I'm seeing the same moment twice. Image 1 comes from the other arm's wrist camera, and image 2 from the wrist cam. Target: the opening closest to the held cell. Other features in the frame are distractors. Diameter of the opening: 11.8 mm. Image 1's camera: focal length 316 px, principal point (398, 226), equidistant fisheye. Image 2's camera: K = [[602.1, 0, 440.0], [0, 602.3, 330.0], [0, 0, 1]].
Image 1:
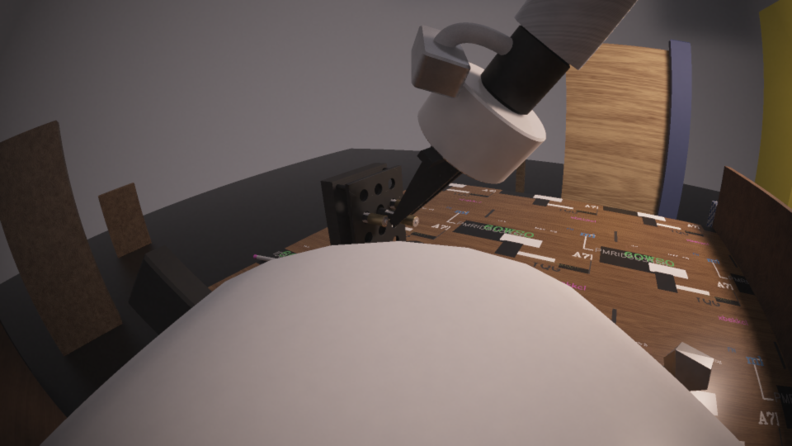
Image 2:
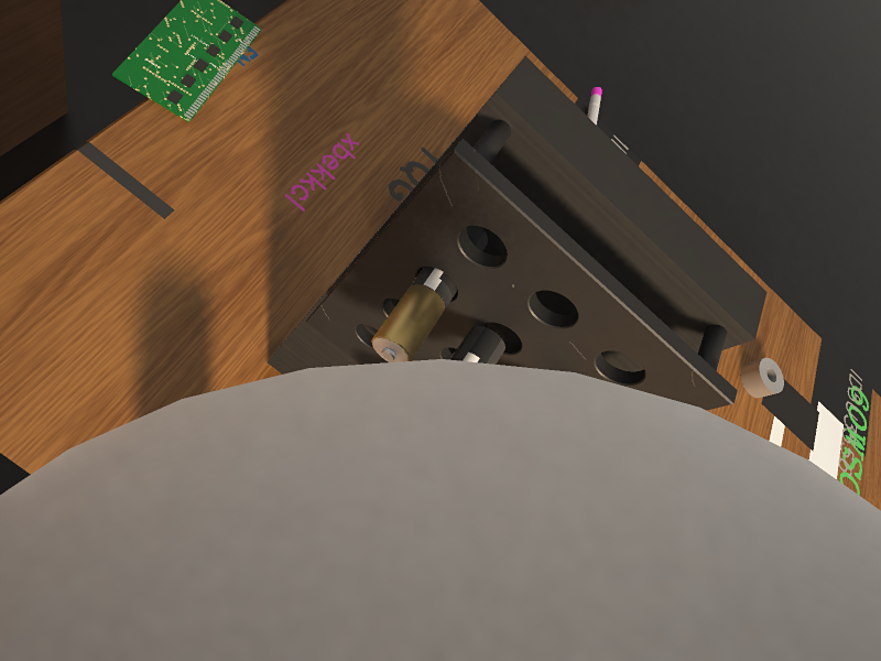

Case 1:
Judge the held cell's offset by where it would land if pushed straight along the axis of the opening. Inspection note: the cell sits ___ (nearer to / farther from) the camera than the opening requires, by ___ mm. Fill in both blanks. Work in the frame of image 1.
Nearer to, 1.4 mm
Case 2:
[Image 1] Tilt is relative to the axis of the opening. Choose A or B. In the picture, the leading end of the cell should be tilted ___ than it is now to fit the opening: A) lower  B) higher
A
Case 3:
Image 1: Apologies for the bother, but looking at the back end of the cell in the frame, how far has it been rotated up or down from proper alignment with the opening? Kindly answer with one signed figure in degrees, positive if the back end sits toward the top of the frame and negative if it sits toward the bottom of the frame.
-3.0°
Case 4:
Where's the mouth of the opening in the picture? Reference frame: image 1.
(380, 210)
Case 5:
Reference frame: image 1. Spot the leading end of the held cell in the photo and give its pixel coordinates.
(380, 212)
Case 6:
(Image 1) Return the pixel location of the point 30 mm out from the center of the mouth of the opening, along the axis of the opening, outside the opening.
(404, 214)
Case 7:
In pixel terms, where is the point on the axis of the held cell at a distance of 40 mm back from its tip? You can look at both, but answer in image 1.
(412, 221)
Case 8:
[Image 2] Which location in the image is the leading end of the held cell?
(487, 339)
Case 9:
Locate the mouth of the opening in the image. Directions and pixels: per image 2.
(500, 339)
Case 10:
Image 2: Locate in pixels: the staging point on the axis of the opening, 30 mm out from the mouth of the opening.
(448, 430)
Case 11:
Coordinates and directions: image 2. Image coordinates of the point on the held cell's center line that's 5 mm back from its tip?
(479, 352)
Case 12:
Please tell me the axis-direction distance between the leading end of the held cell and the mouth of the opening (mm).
1.4 mm
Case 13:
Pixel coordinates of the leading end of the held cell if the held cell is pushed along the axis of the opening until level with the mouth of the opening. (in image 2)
(490, 335)
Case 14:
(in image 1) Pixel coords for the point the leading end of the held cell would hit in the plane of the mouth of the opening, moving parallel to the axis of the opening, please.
(379, 212)
